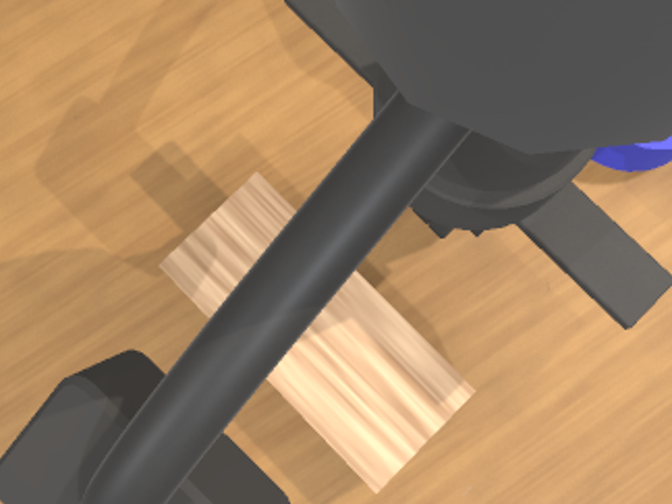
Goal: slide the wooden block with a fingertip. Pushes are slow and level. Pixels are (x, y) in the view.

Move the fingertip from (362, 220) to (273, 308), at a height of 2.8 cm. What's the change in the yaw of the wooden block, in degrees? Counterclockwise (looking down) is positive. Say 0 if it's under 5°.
28
